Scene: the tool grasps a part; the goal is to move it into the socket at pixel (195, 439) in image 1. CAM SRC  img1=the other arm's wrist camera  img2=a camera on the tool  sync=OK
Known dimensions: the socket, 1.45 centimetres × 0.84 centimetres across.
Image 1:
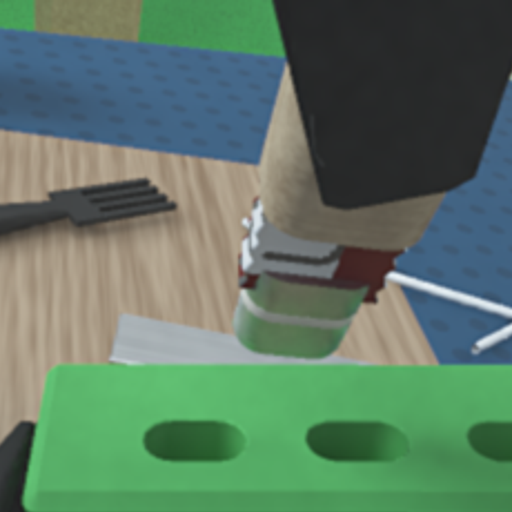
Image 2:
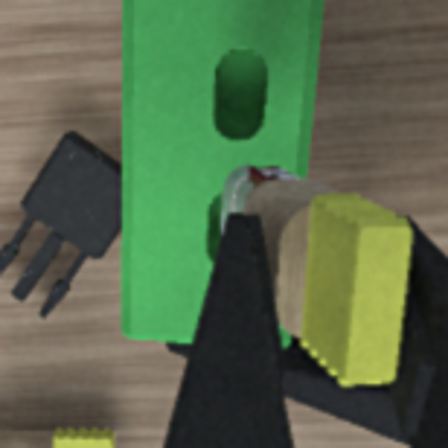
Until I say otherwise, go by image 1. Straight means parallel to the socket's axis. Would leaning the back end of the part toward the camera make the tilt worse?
Yes

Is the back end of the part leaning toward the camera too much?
Yes

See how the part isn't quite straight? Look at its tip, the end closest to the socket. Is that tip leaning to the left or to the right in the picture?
Left

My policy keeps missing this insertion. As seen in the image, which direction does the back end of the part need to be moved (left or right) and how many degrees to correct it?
Left, 9 degrees

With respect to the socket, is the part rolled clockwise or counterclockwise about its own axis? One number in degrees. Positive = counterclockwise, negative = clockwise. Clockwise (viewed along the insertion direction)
0

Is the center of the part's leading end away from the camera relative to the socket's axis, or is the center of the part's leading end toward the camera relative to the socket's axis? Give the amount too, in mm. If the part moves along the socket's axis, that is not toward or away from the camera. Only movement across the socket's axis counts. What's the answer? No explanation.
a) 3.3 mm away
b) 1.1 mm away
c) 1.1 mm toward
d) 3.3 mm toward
c

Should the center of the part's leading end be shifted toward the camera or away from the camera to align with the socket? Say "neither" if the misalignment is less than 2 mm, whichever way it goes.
neither
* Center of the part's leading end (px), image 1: [286, 333]
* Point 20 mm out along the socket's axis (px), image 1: [197, 315]
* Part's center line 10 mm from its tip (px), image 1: [310, 274]
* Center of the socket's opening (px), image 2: [231, 231]
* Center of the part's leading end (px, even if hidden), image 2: [244, 208]
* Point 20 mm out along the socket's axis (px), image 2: [225, 275]
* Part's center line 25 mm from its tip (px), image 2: [297, 248]
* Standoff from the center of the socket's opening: 19.0 mm
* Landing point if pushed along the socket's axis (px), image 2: [248, 171]
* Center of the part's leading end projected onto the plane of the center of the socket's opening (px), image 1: [271, 450]

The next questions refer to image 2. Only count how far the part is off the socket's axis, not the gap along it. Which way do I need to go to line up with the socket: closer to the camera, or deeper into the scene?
Deeper into the scene.

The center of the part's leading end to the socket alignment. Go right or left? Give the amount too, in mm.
Left, 1.6 mm

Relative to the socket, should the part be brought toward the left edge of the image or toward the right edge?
It should be brought toward the left edge.
